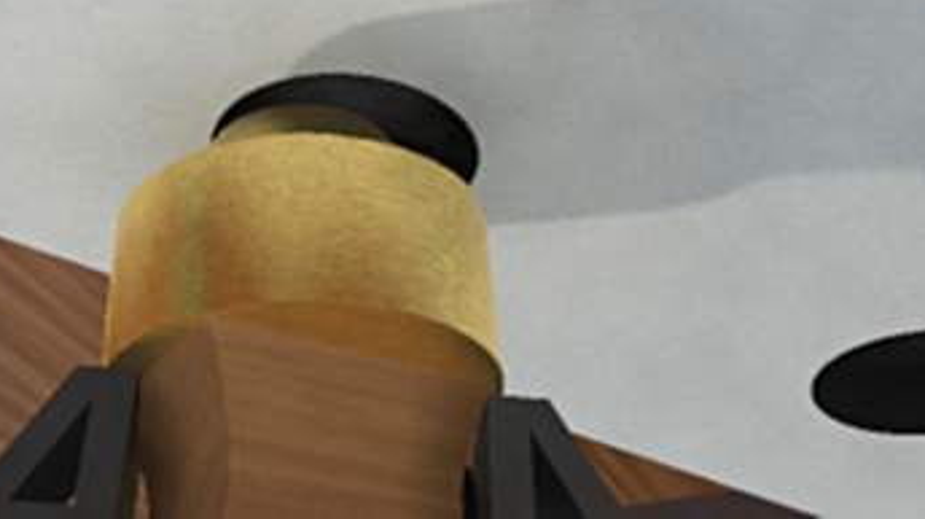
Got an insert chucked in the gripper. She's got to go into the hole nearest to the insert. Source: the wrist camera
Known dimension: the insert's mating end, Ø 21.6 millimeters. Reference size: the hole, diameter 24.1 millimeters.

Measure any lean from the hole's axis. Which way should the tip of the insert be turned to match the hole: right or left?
Right

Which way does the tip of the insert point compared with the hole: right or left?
Left

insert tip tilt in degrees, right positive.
-4

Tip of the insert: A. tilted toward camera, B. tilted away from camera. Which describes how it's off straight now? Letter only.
A

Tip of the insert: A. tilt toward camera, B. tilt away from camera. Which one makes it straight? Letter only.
B

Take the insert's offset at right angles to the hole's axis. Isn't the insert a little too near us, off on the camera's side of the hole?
Yes

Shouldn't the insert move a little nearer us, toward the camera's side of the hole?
No

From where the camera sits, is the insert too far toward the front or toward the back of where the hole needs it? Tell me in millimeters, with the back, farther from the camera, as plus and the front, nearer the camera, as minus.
-0.9 mm

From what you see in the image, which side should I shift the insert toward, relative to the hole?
The right

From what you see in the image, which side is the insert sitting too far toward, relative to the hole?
The left

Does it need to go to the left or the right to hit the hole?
right
